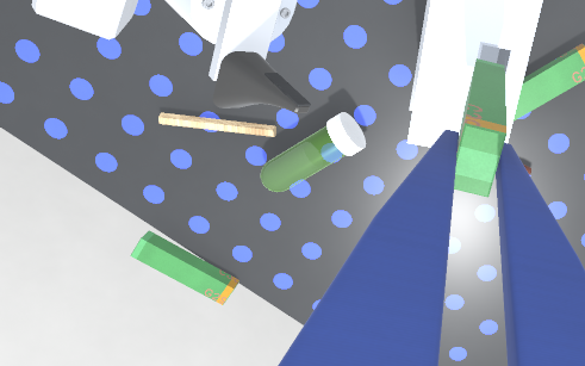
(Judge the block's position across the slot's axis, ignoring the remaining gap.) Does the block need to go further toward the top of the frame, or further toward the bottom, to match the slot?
Further toward the top
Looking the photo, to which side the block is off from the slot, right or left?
Left
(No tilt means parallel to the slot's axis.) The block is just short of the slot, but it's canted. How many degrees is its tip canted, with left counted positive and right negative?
-4°
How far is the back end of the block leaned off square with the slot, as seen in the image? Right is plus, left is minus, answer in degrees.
-4°
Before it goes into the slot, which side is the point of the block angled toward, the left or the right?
It's angled toward the right.
